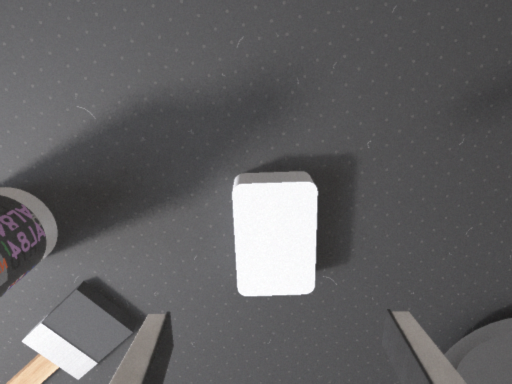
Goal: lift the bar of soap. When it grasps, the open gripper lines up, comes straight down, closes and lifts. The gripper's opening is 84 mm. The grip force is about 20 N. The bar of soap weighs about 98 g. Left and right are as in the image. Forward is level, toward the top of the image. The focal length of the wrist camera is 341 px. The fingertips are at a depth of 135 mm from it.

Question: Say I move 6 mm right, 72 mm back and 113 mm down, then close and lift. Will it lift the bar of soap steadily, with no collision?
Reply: No.

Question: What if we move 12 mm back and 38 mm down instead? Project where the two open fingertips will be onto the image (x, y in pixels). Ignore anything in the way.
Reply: [190, 295] and [354, 293]
